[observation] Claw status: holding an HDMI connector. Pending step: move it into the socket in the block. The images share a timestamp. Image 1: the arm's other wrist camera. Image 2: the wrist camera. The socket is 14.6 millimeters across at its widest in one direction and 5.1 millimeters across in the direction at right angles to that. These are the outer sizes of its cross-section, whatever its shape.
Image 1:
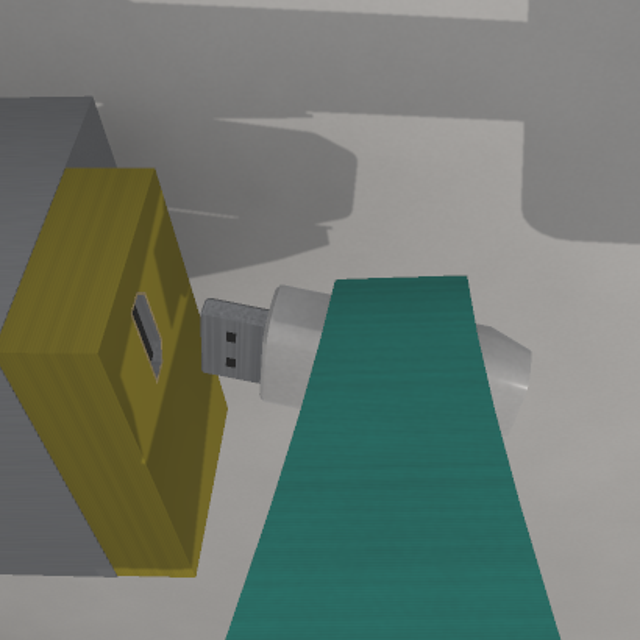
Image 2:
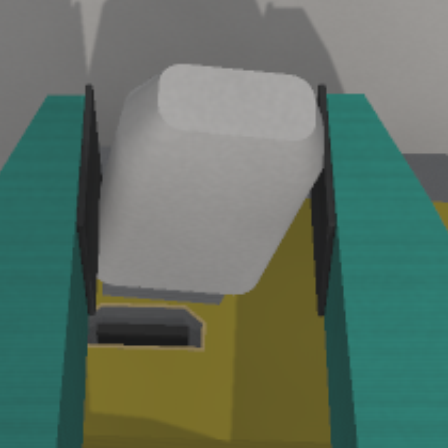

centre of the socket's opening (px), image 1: [148, 332]
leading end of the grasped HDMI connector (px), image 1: [204, 331]
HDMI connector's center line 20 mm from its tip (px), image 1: [345, 359]
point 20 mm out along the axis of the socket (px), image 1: [293, 333]
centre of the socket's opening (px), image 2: [142, 326]
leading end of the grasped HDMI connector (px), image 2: [161, 282]
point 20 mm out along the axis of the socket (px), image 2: [135, 244]
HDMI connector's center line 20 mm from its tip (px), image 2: [190, 212]
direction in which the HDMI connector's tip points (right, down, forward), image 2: [-0.17, 0.54, 0.83]
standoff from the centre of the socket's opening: 6.9 mm
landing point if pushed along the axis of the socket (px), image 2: [162, 309]
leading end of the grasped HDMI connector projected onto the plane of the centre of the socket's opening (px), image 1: [156, 330]

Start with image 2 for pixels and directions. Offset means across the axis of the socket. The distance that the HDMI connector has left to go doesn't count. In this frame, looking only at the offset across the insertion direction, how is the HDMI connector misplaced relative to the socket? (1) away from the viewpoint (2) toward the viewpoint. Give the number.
1

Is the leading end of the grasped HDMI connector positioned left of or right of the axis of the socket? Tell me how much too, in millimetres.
right, 2.7 mm

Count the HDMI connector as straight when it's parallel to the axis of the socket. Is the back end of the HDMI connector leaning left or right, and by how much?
Right, 10.3°

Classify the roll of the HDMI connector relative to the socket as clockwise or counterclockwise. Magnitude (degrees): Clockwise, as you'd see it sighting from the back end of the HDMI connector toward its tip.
counterclockwise, 1.8 degrees

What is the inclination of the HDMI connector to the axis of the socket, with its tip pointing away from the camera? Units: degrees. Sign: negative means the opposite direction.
6.7

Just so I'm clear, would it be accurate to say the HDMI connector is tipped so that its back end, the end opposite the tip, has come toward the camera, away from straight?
Yes
